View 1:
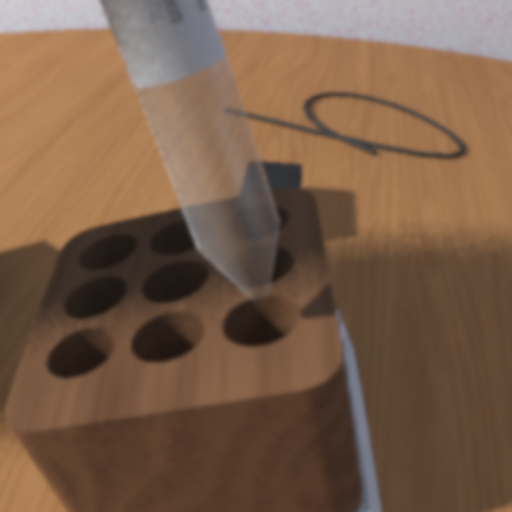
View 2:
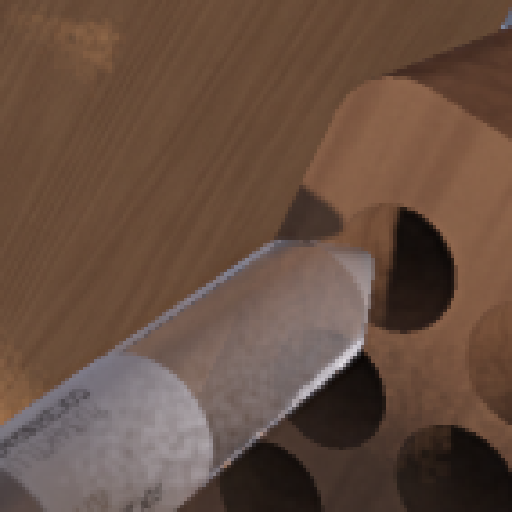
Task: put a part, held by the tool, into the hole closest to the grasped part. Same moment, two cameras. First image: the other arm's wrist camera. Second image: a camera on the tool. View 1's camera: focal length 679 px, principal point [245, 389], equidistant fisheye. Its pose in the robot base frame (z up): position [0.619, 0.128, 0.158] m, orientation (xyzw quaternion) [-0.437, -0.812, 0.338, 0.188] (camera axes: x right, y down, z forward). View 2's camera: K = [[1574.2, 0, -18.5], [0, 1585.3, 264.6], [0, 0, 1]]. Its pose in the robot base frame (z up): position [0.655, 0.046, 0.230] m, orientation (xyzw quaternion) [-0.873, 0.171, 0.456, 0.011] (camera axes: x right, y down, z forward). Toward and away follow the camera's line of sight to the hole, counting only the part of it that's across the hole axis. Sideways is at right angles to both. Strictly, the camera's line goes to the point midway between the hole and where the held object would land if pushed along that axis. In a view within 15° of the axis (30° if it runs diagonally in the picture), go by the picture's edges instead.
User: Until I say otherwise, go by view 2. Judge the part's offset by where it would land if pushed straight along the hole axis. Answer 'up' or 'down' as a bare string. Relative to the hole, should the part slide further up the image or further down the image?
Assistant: down
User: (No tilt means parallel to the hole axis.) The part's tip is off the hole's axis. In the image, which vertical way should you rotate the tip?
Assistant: Down
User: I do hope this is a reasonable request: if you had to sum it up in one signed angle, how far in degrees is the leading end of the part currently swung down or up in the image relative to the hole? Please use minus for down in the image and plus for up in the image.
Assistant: +5°
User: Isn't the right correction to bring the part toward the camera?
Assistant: No
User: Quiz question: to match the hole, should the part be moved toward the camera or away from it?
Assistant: Away from it
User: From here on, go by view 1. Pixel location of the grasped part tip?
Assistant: [259, 293]
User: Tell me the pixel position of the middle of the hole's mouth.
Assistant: [260, 320]
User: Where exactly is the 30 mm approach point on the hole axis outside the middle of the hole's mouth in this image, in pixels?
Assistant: [230, 206]
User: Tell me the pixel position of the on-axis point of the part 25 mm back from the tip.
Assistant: [223, 192]
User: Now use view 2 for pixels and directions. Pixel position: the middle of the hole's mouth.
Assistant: [393, 269]
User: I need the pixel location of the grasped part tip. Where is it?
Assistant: [358, 262]
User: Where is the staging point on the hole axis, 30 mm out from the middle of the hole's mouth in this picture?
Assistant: [274, 336]
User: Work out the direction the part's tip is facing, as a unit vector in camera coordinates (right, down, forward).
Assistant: [0.62, -0.34, 0.71]
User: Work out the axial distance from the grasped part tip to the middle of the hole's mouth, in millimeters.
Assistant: 9.7
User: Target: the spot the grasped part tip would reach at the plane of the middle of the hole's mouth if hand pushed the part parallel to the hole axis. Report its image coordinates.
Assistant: [394, 243]
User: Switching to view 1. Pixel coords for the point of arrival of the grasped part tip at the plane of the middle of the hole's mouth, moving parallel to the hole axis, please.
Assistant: [267, 328]
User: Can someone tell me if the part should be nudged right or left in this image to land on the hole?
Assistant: It should be nudged left.
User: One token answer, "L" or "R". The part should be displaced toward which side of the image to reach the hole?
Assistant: L
